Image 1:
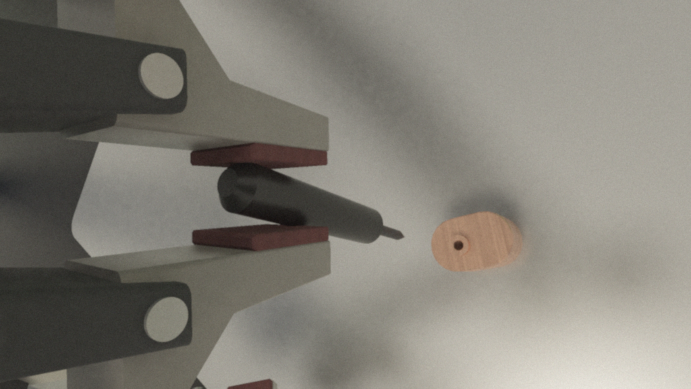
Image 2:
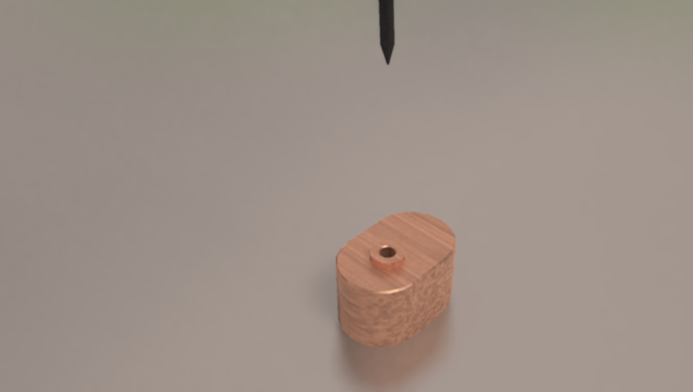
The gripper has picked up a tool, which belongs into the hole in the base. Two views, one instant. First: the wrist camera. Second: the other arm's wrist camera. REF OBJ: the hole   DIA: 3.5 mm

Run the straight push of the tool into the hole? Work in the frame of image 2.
No. Swing the tool's tail end 2 degrees right and 3 degrees to the near side, pivoting on its tip. Then slide it straight in.
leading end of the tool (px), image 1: [403, 237]
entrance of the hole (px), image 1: [458, 245]
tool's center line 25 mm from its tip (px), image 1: [354, 221]
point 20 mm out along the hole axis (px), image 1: [437, 242]
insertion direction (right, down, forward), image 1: [0.55, 0.14, 0.83]
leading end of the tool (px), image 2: [387, 64]
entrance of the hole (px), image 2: [387, 251]
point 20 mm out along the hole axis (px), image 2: [388, 174]
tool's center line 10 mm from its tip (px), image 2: [386, 9]
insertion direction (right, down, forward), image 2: [0.03, 0.80, 0.60]
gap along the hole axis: 4.40 cm
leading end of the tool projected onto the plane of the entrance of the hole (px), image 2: [385, 252]
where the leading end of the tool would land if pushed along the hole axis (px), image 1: [457, 245]
